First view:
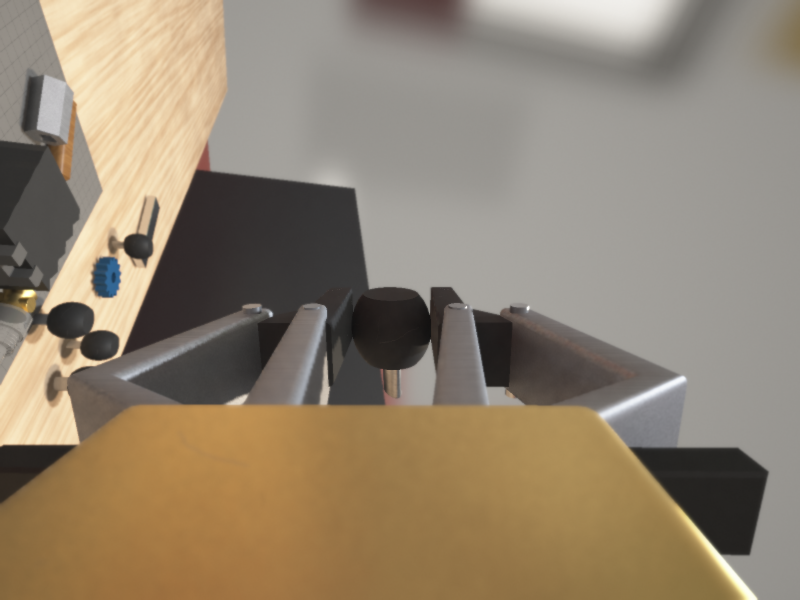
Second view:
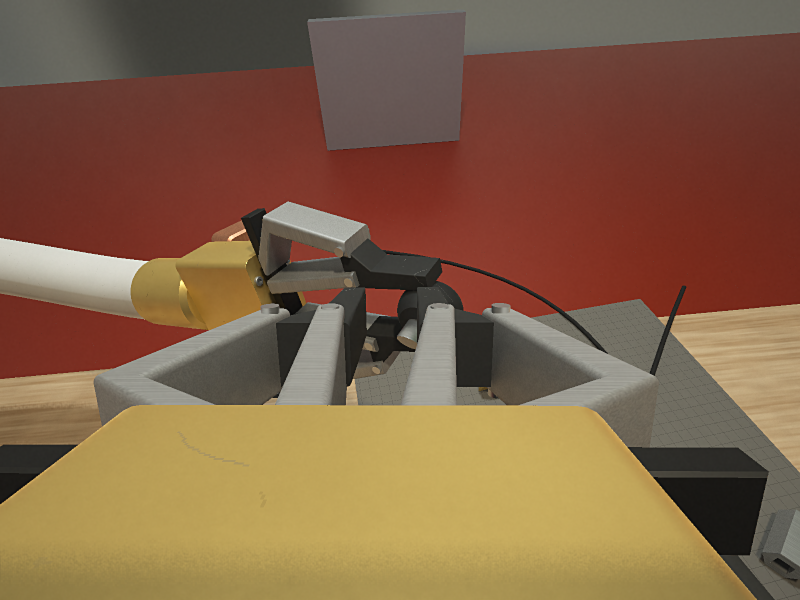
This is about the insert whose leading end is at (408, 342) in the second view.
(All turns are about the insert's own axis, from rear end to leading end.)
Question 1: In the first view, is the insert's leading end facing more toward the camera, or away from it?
away
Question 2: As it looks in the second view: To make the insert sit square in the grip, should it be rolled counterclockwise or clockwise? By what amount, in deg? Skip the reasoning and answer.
24° counterclockwise
